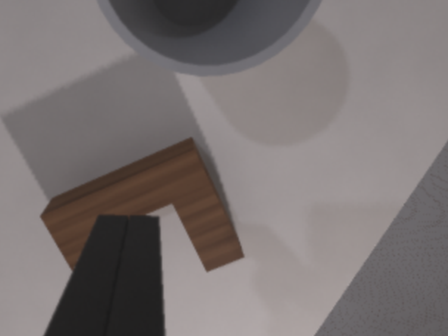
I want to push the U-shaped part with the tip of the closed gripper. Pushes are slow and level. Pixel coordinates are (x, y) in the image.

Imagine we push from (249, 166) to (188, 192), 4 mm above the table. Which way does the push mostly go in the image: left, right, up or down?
left

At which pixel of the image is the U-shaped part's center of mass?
(140, 218)

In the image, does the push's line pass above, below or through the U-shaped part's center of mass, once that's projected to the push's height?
Through it

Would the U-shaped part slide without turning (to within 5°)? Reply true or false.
true
